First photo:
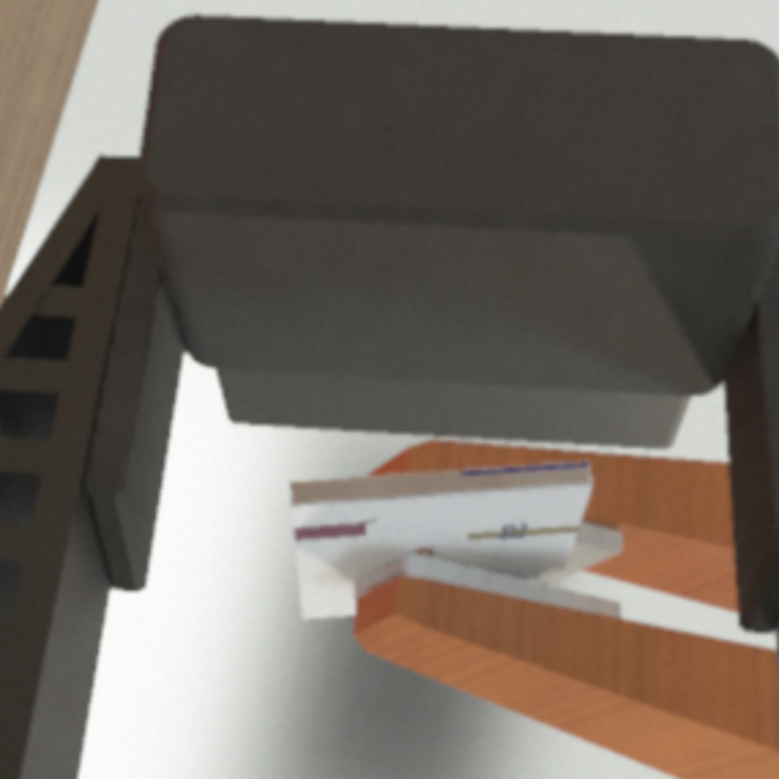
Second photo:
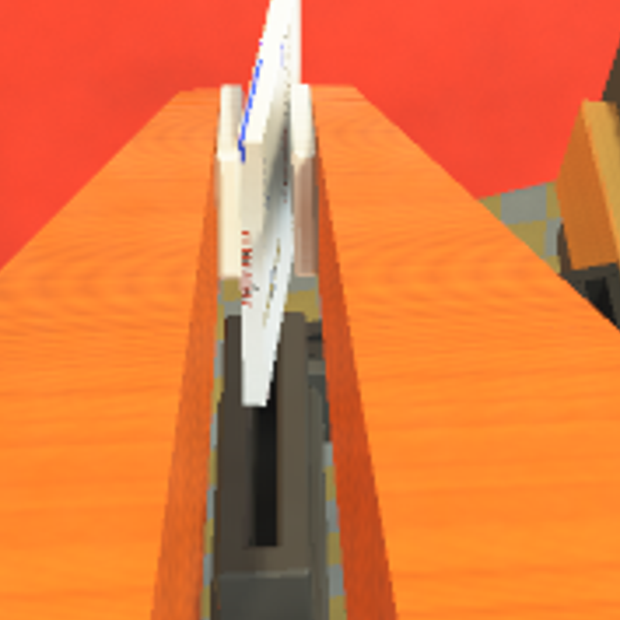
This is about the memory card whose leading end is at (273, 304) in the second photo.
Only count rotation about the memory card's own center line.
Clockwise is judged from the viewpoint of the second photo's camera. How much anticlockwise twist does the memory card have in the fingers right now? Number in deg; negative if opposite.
-9

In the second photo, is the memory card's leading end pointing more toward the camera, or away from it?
Away
